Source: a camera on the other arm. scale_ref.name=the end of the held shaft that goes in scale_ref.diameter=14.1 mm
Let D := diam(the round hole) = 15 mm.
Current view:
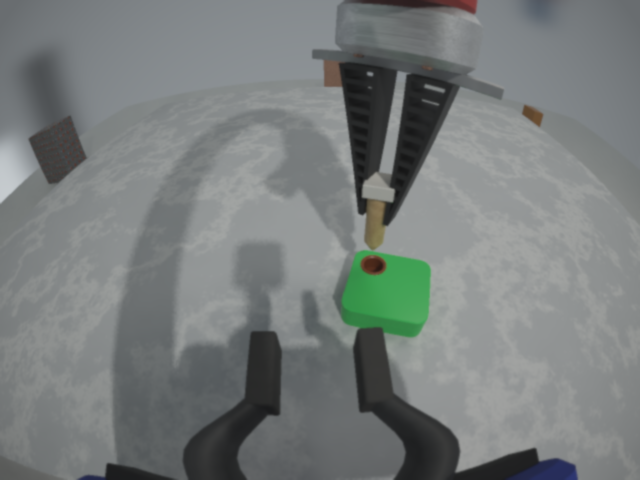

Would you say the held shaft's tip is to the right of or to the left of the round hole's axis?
Left

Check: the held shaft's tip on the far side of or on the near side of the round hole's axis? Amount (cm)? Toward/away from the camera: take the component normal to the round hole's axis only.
Near side, 0.09 cm

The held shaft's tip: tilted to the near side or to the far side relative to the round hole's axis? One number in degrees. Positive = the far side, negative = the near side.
0

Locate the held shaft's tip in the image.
[372, 248]

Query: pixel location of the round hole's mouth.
[373, 264]

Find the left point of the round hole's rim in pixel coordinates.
[364, 262]

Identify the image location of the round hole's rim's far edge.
[374, 257]

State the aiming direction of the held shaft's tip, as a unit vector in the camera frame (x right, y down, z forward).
[0.03, 0.73, 0.68]

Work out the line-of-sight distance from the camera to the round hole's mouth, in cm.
21.7 cm

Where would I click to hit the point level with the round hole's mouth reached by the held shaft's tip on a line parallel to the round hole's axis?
[370, 264]
